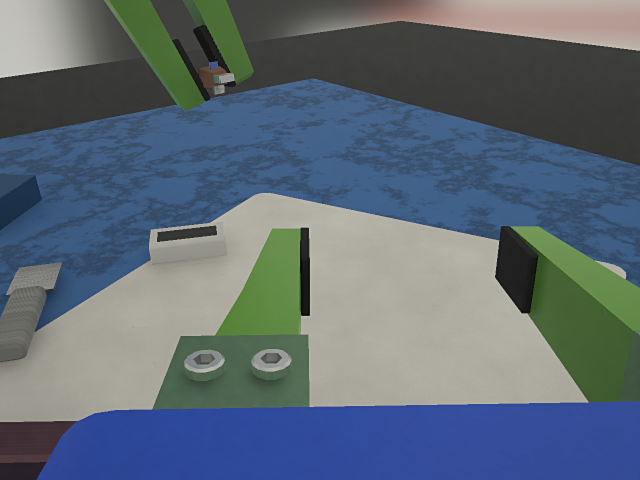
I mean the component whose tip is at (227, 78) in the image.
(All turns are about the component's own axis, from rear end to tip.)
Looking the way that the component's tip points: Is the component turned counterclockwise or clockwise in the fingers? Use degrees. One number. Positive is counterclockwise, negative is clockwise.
17
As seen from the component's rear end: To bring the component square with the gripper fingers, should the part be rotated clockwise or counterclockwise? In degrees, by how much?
17 degrees clockwise
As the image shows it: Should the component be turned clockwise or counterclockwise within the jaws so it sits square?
counterclockwise
